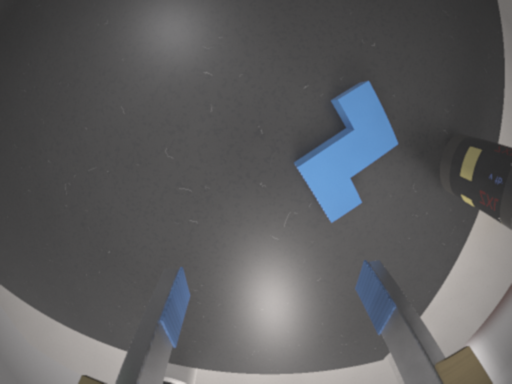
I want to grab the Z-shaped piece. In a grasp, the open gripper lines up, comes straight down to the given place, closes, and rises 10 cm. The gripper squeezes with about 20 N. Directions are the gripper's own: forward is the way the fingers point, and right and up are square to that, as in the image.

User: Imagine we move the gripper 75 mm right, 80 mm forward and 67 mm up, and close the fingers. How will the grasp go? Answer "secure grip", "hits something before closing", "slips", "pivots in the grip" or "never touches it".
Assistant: secure grip
